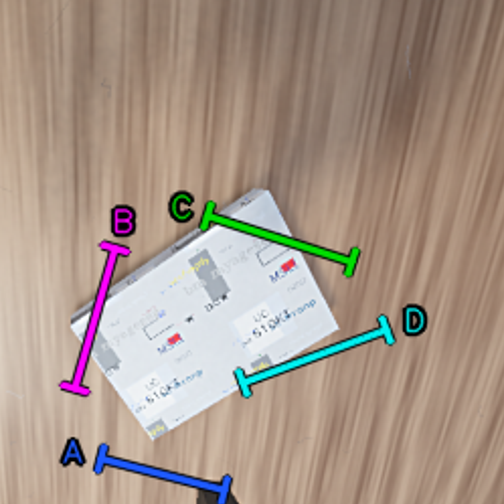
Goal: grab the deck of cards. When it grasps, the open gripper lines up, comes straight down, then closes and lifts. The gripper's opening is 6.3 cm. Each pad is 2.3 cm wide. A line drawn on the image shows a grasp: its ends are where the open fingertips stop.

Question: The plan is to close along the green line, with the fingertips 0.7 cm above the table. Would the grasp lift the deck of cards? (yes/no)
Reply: no
